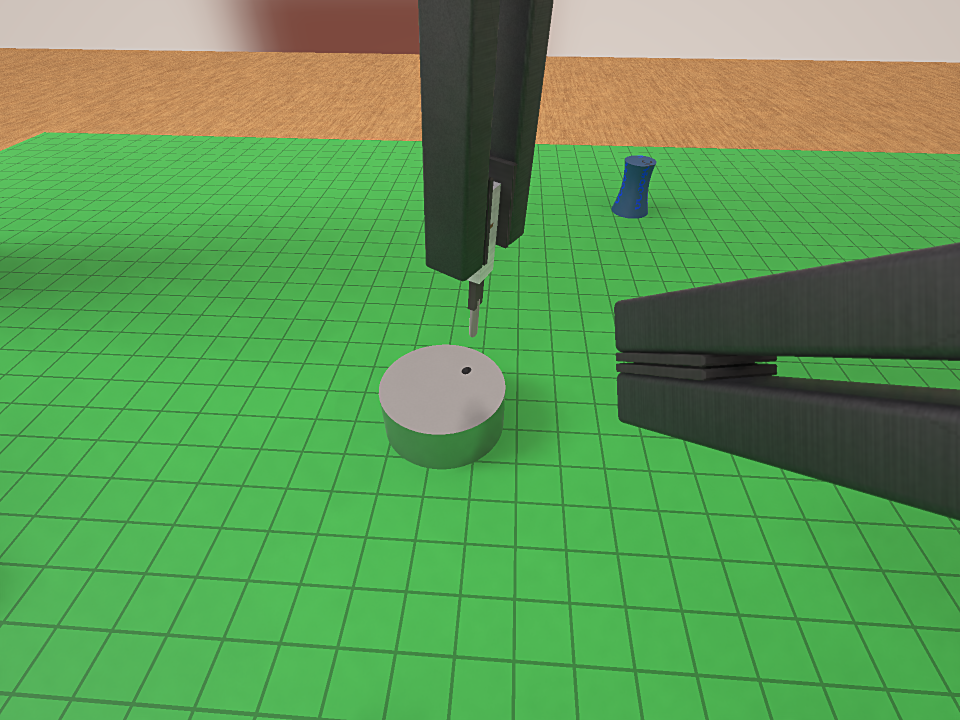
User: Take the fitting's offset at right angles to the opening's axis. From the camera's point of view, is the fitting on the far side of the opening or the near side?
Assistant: The near side
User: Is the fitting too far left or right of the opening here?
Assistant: right
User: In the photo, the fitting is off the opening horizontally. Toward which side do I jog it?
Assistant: The left side
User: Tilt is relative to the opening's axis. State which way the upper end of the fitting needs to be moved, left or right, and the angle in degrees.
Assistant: Left, 4 degrees
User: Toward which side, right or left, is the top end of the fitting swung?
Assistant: right
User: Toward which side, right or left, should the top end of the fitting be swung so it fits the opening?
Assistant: left
